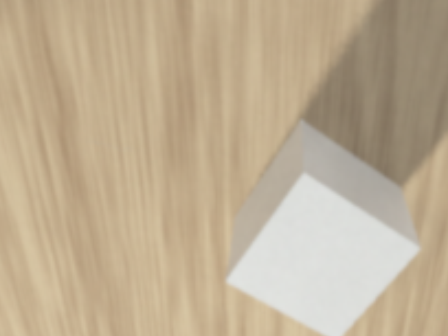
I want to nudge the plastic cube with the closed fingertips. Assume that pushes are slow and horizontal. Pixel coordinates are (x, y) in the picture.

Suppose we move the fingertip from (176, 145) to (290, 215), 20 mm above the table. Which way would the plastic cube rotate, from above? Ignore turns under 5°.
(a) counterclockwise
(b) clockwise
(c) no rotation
c
